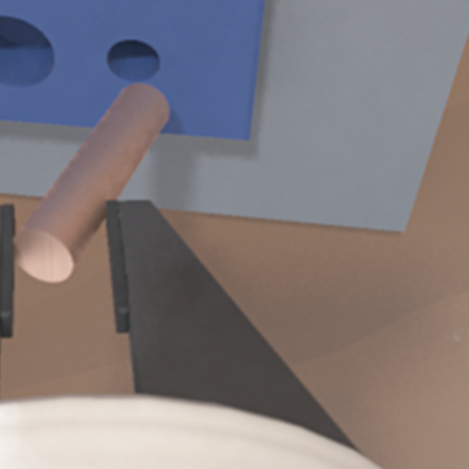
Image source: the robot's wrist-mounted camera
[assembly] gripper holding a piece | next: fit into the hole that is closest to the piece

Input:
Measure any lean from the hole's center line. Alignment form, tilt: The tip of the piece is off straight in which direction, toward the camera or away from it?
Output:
The tip is off straight by 8° away from the camera.
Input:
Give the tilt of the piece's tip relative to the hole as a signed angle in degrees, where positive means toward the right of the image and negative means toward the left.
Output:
+14°
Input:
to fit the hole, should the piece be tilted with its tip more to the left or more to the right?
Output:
left
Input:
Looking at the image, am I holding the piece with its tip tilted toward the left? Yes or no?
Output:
No
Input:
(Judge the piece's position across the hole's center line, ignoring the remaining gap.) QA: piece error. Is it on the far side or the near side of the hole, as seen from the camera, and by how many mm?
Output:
Far side, 2 mm
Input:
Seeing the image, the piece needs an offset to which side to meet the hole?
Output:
The left
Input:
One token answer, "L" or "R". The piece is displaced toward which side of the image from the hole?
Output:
R
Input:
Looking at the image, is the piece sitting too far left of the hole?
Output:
No
